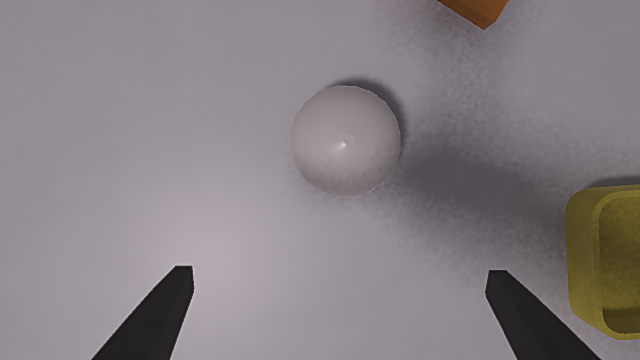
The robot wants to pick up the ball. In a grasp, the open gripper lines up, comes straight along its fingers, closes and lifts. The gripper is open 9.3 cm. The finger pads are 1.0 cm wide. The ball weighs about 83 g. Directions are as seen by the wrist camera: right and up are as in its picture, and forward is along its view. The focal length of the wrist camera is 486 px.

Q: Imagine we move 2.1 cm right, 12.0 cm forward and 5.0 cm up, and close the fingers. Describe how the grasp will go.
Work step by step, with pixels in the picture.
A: Open fingertips: (286, 146) and (451, 149)
Their height above the table: 4.1 cm
Way in: clear.
The fingers overlap it by 2.3 cm from their tips.
Width at the pads: 6.0 cm
Once gripped, the pads press on it about 10° from head-on.
Weight: about 83 g
Center of mass: (344, 141)
The pads can hold that.
Answer: It's held firmly, and lifts cleanly.
